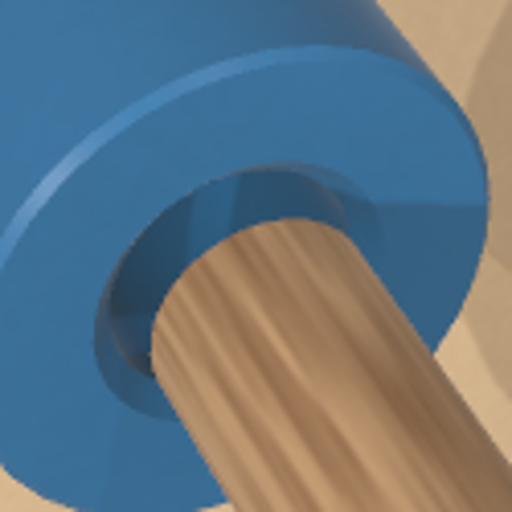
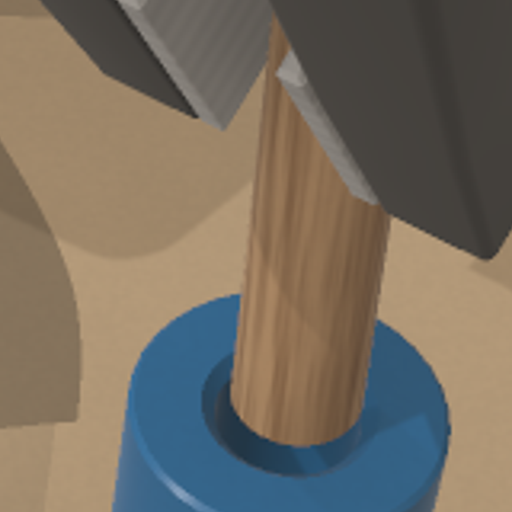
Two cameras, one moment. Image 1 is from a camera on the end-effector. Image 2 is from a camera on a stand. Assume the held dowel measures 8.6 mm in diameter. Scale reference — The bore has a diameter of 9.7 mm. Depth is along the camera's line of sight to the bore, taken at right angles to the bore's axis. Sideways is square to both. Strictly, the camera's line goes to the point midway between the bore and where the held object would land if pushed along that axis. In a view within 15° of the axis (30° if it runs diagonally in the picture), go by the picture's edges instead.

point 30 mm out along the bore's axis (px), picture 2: [352, 80]
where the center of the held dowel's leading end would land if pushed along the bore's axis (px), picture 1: [246, 296]
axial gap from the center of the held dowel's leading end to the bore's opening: 1.3 mm
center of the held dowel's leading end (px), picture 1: [261, 318]
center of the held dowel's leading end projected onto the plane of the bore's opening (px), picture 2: [294, 407]
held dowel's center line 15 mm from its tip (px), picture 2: [317, 237]
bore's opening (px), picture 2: [290, 407]
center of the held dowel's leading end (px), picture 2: [297, 394]
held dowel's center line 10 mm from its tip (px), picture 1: [372, 489]
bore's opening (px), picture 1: [241, 293]
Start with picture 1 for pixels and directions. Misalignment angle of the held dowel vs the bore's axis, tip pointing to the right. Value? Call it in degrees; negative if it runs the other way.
0
